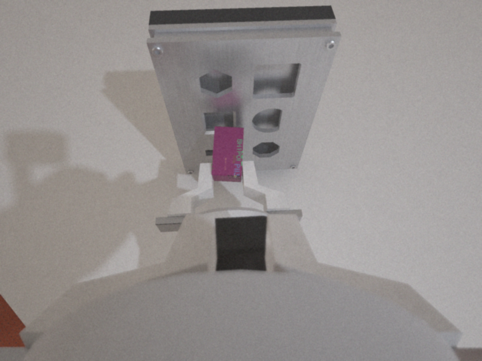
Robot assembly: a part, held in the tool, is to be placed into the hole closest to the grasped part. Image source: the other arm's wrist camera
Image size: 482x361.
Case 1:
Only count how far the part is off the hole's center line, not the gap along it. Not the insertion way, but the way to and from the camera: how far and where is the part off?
2.1 mm too far from the camera
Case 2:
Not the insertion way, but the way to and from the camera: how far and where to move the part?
2.1 mm closer to the camera
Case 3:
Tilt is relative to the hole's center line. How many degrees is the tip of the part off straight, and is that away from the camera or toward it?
17°, toward the camera
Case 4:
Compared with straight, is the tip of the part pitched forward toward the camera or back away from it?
The tip is pitched forward toward the camera.
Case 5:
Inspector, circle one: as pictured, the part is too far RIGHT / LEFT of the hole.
Right
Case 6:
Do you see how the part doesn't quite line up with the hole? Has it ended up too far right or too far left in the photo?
It's ended up too far right.
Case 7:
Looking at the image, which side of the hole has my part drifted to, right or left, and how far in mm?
Right, 8.4 mm
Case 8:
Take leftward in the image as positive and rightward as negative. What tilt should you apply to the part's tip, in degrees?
6°
